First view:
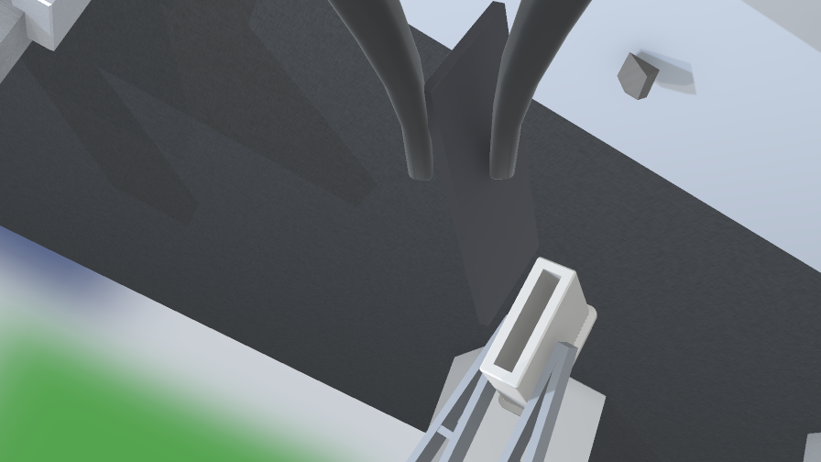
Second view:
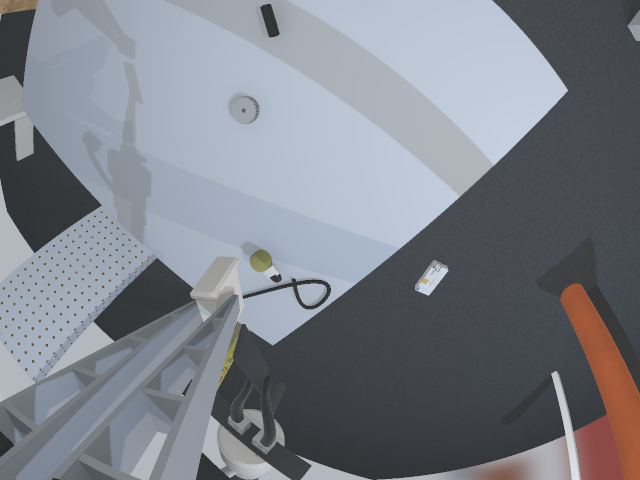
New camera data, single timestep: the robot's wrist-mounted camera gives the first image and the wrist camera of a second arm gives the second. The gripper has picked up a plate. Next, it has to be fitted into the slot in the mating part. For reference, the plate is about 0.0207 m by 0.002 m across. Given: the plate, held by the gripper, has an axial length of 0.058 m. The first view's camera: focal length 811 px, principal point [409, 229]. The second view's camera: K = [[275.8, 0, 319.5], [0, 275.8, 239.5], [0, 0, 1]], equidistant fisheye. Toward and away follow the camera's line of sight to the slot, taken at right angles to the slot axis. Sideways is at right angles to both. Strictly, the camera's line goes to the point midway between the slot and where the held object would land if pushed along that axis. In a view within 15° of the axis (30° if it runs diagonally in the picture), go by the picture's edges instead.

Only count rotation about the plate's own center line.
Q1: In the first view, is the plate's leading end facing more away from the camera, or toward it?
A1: Away
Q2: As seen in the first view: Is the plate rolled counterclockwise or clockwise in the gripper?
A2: Clockwise
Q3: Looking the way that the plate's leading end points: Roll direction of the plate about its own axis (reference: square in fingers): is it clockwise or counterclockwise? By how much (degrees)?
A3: Clockwise, 31 degrees
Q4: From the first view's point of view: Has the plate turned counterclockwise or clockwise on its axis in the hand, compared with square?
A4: Clockwise
